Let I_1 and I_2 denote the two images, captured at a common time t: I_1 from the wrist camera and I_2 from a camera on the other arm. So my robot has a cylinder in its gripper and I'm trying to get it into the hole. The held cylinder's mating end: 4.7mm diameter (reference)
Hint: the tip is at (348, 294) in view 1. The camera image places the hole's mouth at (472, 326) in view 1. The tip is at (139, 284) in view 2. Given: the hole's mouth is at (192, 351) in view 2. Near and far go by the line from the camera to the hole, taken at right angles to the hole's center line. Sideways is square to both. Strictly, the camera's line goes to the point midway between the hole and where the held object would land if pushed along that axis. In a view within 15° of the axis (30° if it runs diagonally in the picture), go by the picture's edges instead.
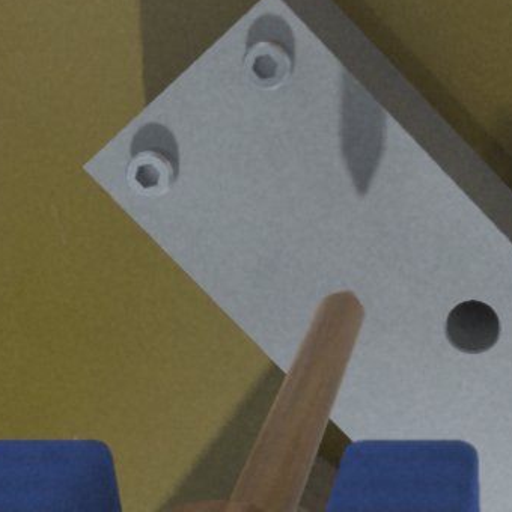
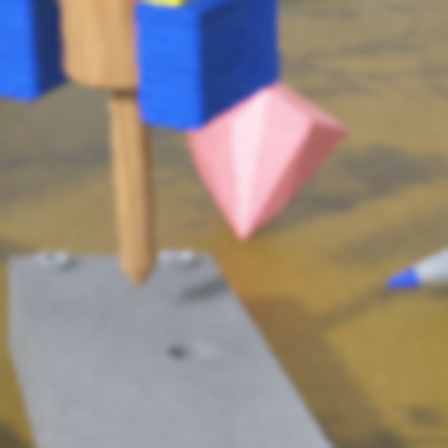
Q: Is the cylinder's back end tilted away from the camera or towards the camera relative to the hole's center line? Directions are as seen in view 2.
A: towards
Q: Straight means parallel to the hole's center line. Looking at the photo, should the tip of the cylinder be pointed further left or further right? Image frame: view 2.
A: It should be pointed further left.
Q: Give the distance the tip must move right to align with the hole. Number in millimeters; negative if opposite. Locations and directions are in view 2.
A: 6.8
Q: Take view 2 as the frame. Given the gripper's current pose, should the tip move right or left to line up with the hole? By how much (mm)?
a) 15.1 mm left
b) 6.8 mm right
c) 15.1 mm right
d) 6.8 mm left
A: b
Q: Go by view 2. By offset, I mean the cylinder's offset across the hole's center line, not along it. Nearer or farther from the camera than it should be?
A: farther
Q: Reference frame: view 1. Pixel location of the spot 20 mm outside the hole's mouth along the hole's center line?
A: (442, 464)
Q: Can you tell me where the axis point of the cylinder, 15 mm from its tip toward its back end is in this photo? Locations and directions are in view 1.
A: (299, 415)
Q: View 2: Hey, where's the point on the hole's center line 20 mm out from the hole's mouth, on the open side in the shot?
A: (198, 191)
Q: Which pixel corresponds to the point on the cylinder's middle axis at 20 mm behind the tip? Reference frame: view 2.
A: (131, 136)
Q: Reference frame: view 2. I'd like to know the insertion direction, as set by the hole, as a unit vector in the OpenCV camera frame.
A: [-0.02, 0.96, 0.27]
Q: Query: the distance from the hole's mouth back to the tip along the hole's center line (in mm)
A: 4.7
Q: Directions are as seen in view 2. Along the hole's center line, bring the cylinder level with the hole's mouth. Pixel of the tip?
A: (138, 319)
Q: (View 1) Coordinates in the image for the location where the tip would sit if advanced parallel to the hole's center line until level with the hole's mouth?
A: (361, 272)
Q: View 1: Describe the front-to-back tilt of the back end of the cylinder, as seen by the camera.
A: Leaning away from the camera
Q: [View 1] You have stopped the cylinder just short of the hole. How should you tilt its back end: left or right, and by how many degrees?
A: Left, 4°
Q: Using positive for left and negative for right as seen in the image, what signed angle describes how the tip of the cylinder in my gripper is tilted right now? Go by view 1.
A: 4°
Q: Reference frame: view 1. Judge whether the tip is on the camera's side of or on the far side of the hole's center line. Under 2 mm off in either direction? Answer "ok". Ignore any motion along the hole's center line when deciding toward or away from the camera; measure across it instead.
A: ok
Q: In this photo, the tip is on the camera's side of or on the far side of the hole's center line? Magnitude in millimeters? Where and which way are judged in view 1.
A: 1.5 mm to the camera's side
